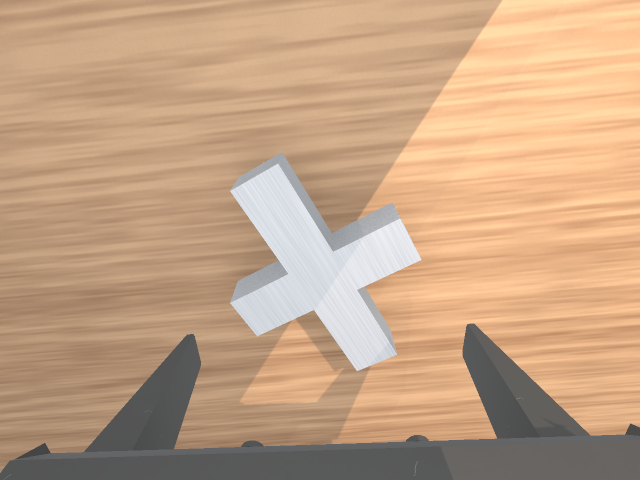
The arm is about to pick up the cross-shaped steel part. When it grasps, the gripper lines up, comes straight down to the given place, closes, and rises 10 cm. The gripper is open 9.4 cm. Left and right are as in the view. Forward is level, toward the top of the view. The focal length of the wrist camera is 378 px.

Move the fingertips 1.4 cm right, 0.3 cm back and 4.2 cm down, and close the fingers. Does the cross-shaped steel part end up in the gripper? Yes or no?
No

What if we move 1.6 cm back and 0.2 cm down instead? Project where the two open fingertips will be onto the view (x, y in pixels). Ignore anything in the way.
(205, 378) and (455, 369)

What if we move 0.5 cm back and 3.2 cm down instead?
(220, 305) and (436, 296)

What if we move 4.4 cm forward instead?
(176, 235) and (489, 222)

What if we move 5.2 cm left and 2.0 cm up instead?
(11, 394) and (317, 384)

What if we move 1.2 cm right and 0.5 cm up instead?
(228, 359) and (505, 349)

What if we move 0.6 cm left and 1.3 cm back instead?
(187, 375) and (442, 366)

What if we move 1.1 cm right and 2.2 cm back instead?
(236, 393) and (484, 384)

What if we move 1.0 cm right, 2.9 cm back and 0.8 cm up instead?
(230, 424) and (486, 415)
